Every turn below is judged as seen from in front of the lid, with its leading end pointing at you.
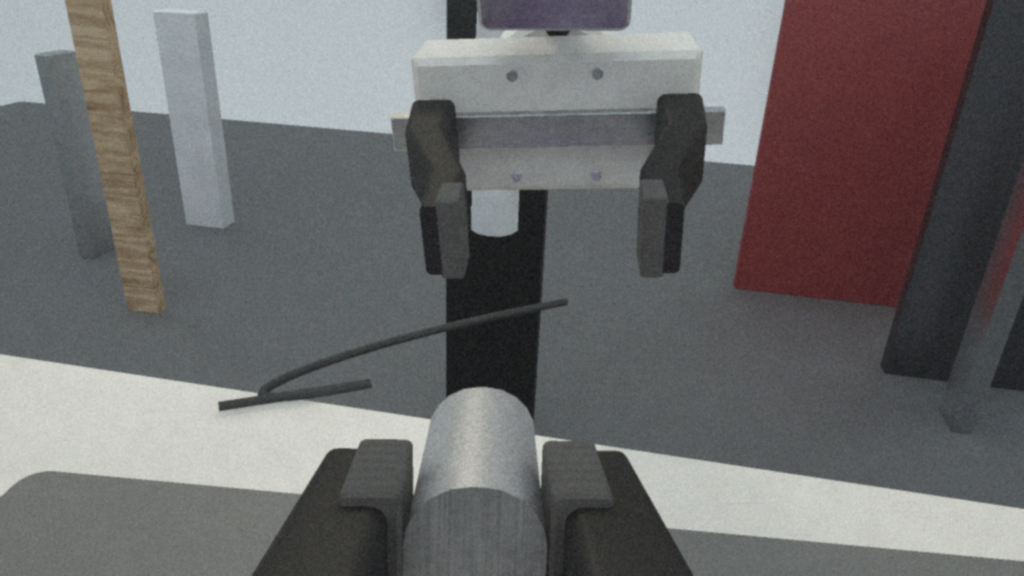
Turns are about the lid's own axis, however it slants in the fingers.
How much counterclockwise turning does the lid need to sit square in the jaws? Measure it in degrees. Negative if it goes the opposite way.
-1
